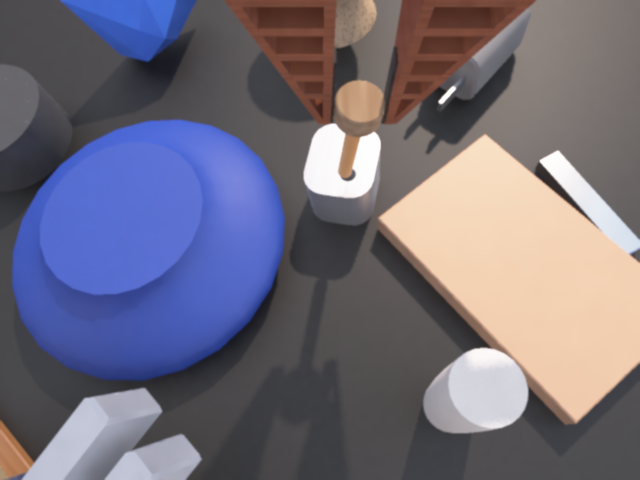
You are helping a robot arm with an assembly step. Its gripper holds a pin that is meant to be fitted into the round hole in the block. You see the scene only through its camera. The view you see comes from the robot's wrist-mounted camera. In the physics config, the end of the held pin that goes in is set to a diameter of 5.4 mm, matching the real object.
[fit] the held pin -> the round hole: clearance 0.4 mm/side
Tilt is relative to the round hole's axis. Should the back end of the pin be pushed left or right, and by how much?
Left, 9°

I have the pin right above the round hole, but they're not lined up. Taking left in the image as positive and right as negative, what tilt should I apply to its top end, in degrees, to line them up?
9°

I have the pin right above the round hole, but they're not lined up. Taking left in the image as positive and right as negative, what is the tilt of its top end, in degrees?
-9°

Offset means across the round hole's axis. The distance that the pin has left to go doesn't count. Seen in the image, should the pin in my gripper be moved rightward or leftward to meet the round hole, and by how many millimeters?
Rightward, 1.2 mm

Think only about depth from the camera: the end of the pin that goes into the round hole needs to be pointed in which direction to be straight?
Toward the camera

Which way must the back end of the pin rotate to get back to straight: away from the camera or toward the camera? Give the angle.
Away from the camera, 6°

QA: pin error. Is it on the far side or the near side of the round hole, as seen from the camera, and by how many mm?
Near side, 3.7 mm

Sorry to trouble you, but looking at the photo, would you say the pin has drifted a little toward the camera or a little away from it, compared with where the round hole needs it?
toward
